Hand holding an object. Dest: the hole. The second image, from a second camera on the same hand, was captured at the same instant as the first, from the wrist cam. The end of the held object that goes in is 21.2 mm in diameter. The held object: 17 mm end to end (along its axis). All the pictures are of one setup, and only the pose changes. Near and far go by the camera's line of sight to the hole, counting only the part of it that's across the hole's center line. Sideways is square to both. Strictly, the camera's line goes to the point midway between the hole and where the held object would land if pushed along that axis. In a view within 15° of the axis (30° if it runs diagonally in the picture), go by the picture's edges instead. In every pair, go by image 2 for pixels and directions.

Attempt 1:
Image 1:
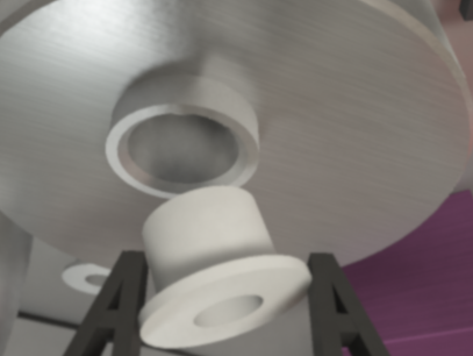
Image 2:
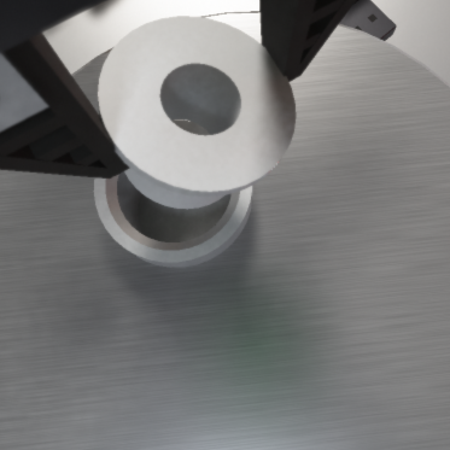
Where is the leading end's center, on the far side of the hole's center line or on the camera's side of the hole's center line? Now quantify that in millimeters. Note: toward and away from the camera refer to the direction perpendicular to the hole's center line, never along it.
Far side, 0.1 mm
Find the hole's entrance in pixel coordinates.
(173, 183)
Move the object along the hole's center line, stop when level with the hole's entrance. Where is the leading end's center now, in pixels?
(192, 173)
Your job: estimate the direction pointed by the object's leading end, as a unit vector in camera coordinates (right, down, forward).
[-0.27, 0.37, 0.89]
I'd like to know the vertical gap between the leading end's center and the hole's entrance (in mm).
14.4 mm

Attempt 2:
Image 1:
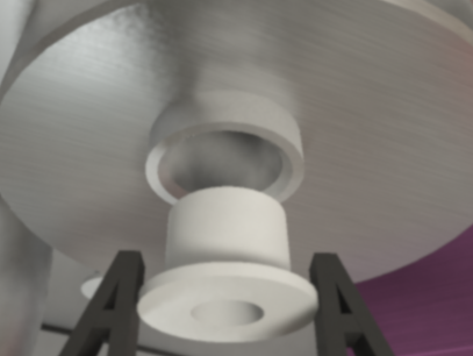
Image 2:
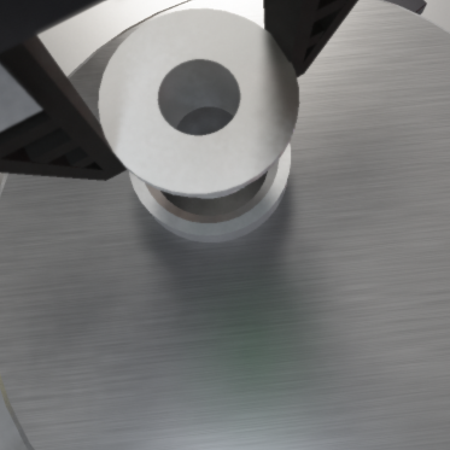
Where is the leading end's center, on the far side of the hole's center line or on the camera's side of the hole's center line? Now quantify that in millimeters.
Camera's side, 0.4 mm
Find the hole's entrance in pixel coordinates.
(209, 155)
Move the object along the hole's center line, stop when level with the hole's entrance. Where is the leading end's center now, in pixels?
(212, 156)
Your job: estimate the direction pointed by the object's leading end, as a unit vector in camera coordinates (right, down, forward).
[0.00, 0.26, 0.97]
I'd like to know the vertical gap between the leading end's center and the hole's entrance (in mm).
9.8 mm

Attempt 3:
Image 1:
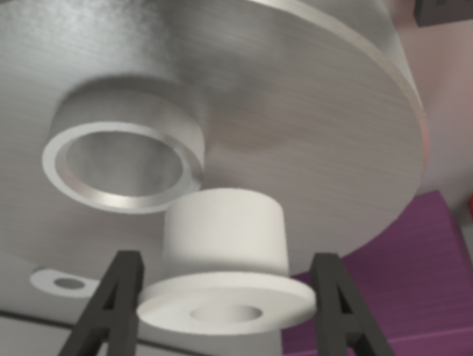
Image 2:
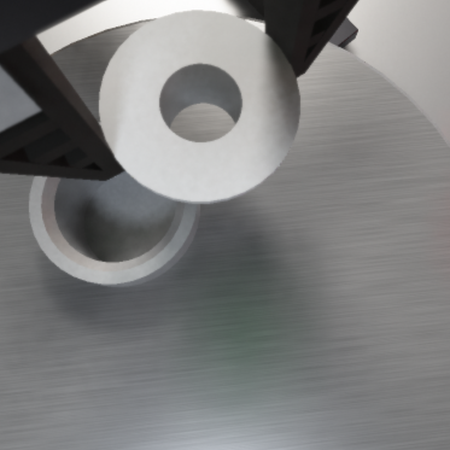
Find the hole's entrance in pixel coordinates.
(113, 199)
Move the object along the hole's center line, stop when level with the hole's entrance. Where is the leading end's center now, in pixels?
(206, 151)
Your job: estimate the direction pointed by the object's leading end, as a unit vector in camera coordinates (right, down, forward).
[-0.07, 0.19, 0.98]
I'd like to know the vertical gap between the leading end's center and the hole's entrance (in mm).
9.2 mm

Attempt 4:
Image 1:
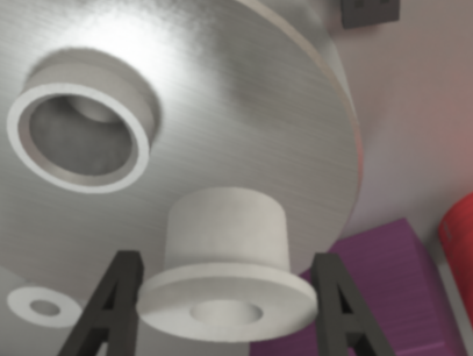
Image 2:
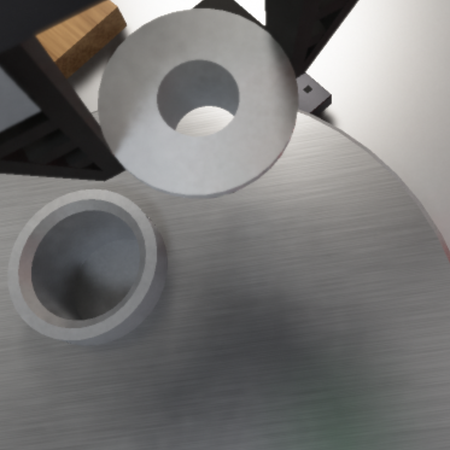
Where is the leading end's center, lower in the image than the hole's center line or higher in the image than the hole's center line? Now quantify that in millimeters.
Higher, 15.5 mm
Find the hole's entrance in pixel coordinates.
(81, 261)
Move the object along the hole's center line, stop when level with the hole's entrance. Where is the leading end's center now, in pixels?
(227, 181)
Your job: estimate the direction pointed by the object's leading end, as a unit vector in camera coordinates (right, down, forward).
[0.00, 0.25, 0.97]
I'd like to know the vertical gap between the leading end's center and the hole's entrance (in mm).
19.1 mm

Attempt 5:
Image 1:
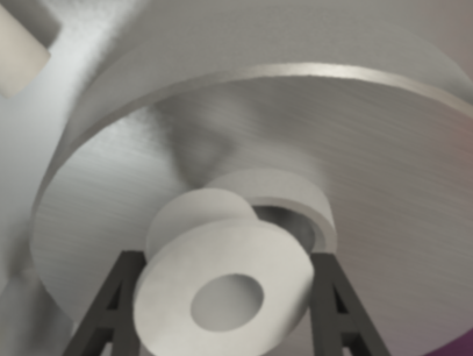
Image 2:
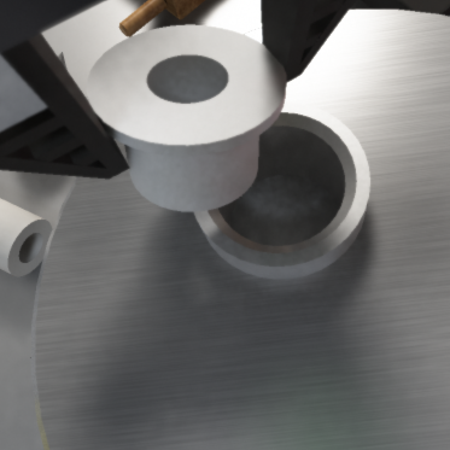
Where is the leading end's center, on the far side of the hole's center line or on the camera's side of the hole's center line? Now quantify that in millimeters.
Far side, 5.2 mm
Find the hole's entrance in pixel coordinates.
(278, 178)
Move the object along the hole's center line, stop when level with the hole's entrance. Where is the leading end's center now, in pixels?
(198, 173)
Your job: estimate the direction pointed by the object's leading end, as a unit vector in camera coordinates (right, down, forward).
[-0.02, 0.68, 0.73]
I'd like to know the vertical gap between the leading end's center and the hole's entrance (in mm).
3.8 mm
